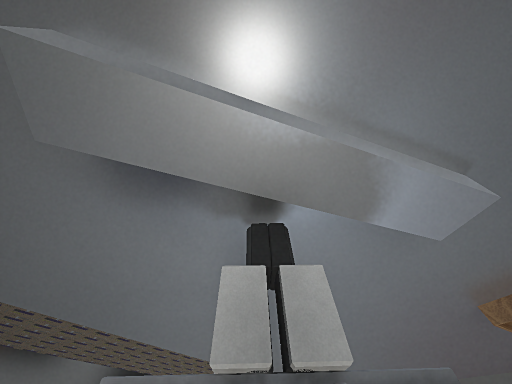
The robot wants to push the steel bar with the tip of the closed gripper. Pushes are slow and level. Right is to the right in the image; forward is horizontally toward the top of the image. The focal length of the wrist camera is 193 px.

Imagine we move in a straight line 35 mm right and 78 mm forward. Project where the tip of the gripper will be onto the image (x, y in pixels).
(361, 105)

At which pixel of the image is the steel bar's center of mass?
(294, 161)

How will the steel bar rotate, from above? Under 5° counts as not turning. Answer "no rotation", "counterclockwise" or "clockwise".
counterclockwise

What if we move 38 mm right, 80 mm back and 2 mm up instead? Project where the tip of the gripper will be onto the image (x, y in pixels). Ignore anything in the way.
(307, 295)

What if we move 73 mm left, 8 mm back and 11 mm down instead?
(163, 232)

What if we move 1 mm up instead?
(267, 237)

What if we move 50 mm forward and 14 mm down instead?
(268, 154)

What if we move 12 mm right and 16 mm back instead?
(283, 250)
